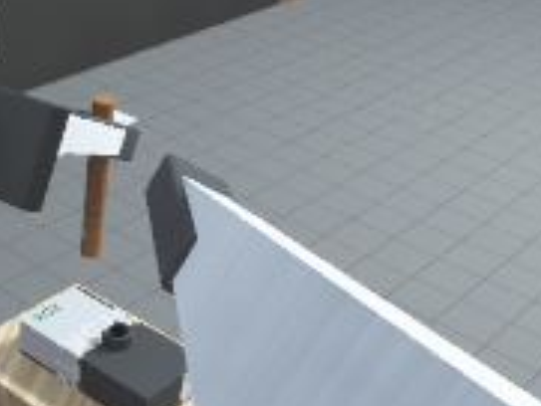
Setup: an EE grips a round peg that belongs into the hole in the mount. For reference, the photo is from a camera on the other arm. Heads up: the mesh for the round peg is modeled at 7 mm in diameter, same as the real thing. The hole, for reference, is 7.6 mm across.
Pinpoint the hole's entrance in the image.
(117, 329)
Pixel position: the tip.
(90, 252)
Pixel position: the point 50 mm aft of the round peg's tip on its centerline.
(102, 118)
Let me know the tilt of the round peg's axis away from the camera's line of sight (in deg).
57°
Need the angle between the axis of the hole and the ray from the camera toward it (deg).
53°
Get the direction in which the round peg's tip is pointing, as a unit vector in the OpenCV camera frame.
[-0.09, 0.80, 0.60]
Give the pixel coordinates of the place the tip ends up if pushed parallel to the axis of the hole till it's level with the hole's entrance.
(88, 315)
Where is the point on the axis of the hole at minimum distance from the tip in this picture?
(121, 266)
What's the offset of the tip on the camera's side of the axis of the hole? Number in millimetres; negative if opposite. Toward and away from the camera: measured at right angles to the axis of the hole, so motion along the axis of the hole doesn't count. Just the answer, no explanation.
-7.6
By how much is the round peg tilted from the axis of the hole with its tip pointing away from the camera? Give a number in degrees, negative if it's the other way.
1
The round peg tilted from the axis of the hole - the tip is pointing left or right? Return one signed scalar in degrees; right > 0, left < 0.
-2
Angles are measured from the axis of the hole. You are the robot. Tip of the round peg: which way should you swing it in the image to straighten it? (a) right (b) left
a
